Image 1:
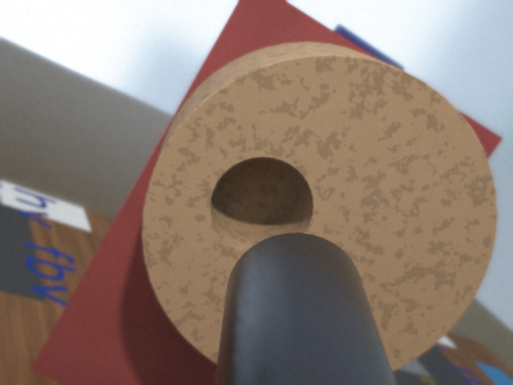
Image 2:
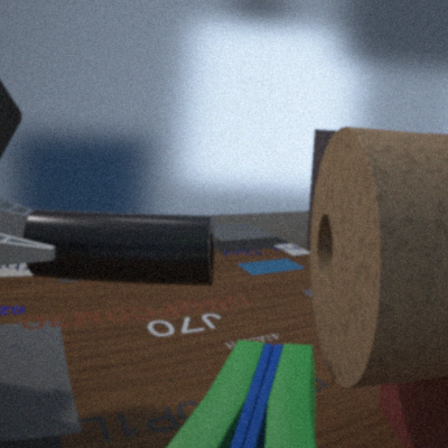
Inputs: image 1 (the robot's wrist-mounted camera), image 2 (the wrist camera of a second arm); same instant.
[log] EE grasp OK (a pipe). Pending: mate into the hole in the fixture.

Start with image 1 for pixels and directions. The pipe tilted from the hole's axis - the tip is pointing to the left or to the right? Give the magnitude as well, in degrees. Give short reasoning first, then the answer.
Tip at x=294, y=296
30 mm back along its center line: x=302, y=377
If it were straight, that would be at x=314, y=377
The difference has a component of 12.1 px to the left
At about 5.94 px/mm, that's 12.1 / 5.94 = 2.0 mm
Its back end leans asin(2.0 / 30) = 4° that way, so its tip points to the right
=> right, 4 deg

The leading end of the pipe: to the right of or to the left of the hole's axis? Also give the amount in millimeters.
right, 2.7 mm

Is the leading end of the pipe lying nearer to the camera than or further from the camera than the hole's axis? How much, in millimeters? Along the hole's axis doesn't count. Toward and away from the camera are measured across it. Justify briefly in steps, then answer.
Image 1: tip at x=294, y=296, hole at x=262, y=207
Image 2: tip at x=211, y=250, hole at x=324, y=246
Let g be the gap along the axis, d the offset away from image 1's camera, and s the offset to the right in image 1
s ≈ 2.7 mm
In image 1 it looks 20.1 mm out along the axis: 0.33 g + 0.95 d - 0.02 s = 20.1
In image 2 it looks 46.7 mm out along the axis: 0.97 g - 0.11 d - 0.2 s = 46.7
Solving: g = 49.2 mm, d = 4.1 mm
=> further, 4.1 mm

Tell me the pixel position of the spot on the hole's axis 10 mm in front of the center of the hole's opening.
x=264, y=218

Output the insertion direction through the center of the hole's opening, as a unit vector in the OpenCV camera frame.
[-0.06, -0.30, 0.95]

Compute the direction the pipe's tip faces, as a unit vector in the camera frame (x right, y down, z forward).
[0.01, -0.30, 0.95]

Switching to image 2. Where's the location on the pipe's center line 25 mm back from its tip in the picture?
x=153, y=249

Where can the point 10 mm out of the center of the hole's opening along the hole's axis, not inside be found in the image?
x=302, y=246

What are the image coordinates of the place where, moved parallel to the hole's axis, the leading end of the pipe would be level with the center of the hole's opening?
x=326, y=252

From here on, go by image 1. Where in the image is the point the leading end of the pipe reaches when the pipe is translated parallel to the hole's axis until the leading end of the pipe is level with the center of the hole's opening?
x=274, y=219
